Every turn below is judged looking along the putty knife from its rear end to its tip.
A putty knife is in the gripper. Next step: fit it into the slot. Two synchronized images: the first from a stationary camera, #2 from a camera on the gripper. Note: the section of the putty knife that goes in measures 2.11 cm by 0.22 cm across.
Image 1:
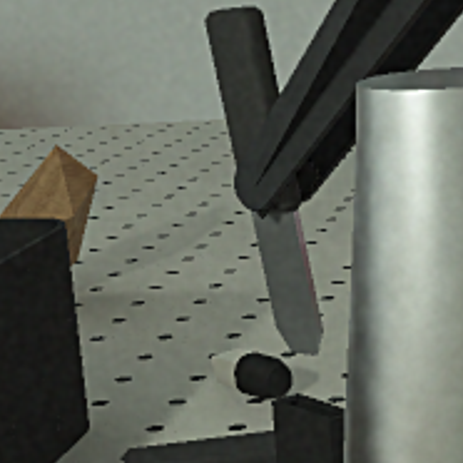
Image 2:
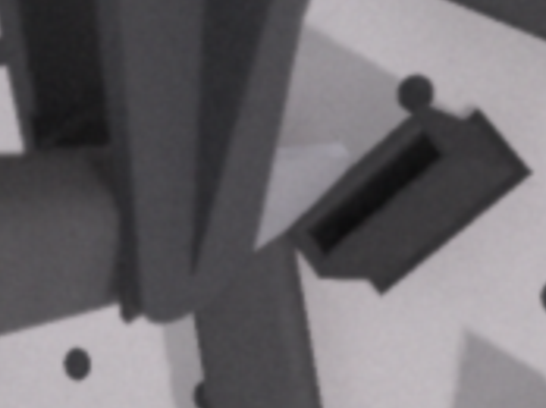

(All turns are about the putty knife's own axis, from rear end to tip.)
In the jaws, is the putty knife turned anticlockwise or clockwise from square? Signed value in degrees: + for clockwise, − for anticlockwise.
8
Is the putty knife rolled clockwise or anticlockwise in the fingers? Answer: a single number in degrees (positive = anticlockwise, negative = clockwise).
-8
